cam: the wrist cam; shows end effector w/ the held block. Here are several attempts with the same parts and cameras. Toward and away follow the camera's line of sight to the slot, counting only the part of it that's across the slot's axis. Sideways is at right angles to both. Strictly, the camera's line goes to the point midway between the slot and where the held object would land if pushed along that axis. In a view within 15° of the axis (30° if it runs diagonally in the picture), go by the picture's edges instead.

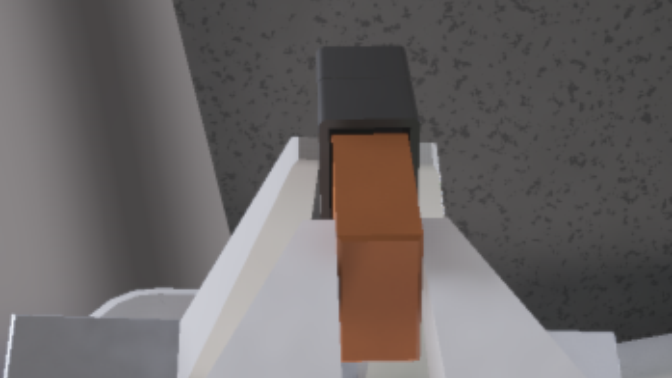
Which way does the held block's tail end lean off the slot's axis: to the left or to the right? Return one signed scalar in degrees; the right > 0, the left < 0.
0
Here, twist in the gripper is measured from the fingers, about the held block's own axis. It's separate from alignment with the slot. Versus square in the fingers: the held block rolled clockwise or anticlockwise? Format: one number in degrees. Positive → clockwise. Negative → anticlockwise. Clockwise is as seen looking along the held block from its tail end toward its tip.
0
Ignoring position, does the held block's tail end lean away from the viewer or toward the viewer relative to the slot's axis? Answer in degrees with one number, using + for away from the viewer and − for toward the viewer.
0
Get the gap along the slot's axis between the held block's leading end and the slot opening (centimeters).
0.1

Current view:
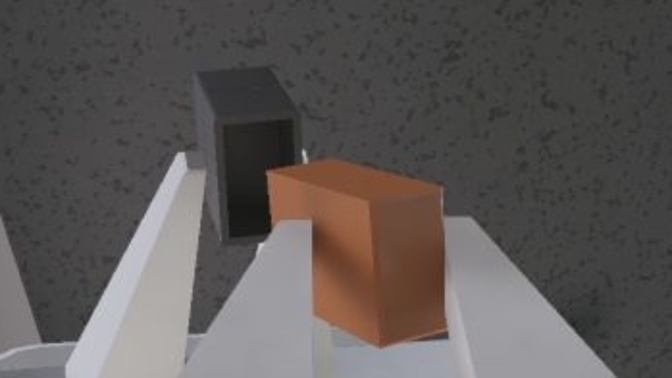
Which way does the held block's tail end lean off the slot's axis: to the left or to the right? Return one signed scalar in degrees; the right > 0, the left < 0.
19
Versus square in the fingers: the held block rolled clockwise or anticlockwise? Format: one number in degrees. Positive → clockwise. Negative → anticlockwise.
-4
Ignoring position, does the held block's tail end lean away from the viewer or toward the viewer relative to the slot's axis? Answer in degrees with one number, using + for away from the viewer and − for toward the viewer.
-2
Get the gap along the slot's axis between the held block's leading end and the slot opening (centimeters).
2.7

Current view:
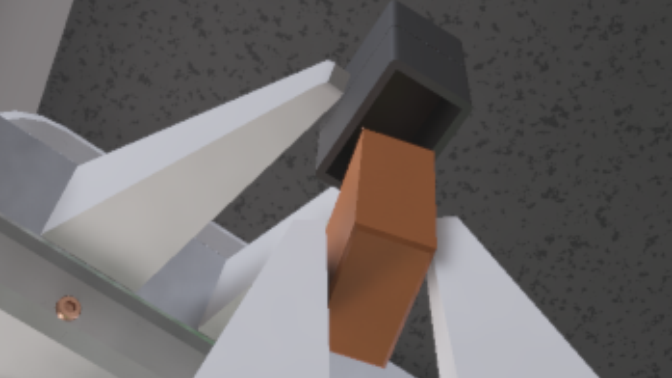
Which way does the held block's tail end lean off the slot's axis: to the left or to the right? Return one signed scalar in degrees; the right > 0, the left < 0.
-1
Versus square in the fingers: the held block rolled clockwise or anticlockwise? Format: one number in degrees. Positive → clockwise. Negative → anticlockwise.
19
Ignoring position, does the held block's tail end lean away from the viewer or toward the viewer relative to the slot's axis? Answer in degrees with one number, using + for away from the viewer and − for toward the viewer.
0
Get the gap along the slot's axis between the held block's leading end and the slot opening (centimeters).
0.9

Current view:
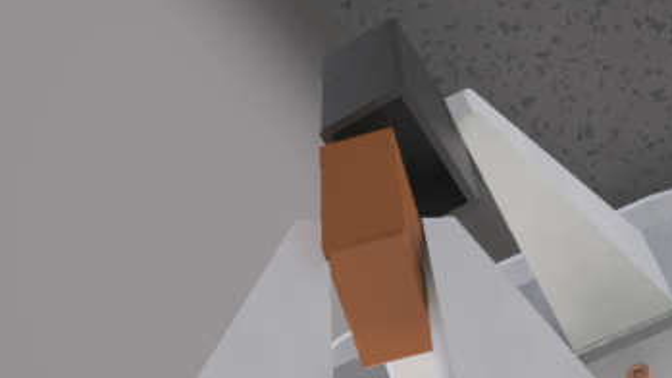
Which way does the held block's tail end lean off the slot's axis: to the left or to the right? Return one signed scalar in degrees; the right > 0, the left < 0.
1
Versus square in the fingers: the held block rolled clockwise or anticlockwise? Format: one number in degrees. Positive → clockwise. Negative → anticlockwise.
-16
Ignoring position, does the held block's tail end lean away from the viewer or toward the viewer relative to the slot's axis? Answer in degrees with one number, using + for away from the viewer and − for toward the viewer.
1
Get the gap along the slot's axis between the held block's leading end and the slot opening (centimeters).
0.1

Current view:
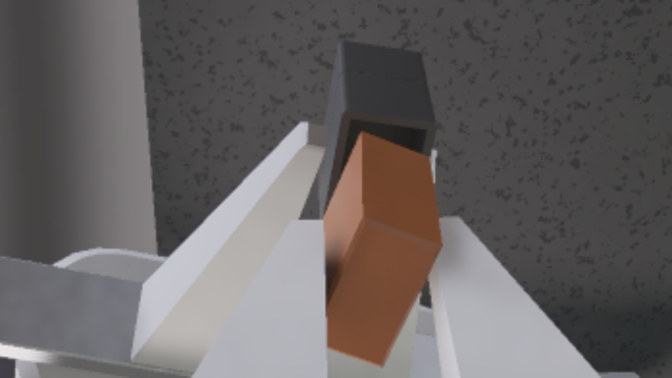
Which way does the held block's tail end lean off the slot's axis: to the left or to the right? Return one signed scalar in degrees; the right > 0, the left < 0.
-1
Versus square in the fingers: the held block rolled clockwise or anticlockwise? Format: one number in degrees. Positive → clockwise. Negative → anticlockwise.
23
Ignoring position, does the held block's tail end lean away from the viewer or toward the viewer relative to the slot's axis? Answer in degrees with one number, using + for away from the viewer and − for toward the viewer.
-4
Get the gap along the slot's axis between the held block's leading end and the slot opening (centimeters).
0.8

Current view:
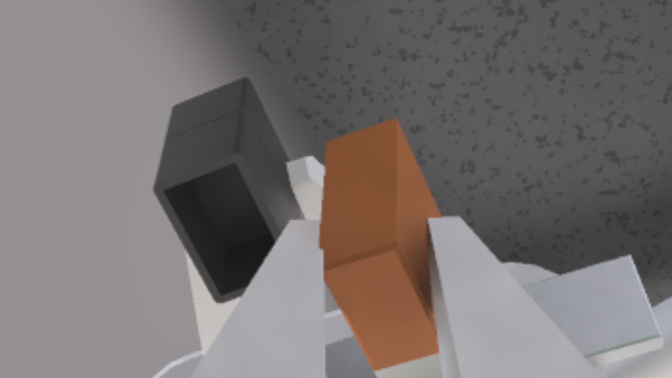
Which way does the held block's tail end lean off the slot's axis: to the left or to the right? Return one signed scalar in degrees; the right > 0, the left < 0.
-3
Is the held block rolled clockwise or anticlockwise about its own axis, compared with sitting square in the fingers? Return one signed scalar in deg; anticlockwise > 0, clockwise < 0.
22
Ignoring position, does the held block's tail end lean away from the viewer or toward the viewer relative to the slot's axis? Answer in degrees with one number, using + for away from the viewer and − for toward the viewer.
7
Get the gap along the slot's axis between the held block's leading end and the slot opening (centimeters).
0.1

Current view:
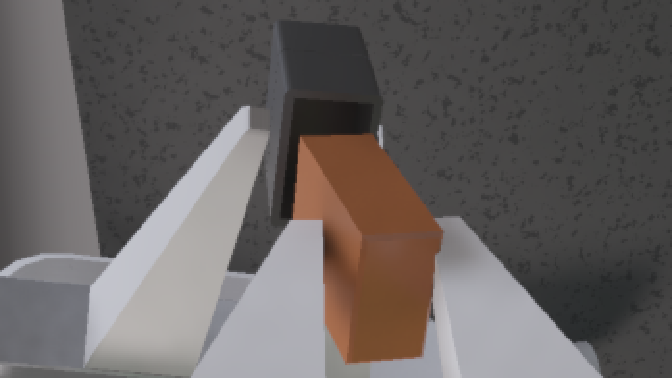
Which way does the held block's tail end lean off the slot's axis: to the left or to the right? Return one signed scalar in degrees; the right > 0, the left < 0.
11
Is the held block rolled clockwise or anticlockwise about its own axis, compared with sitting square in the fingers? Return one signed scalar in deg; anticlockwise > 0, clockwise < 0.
-7
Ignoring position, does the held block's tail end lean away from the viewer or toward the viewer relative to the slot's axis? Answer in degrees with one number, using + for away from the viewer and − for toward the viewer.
2
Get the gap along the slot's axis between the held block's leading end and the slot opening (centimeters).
0.6

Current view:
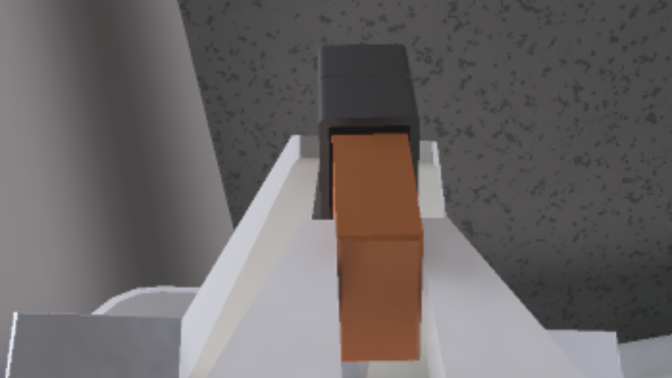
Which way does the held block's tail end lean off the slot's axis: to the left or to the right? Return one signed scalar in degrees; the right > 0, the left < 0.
0
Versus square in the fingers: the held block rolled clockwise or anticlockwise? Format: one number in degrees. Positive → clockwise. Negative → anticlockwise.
0
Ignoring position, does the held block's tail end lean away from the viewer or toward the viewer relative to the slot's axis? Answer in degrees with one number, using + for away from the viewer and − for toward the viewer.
0
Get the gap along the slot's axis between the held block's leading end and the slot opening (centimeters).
0.1
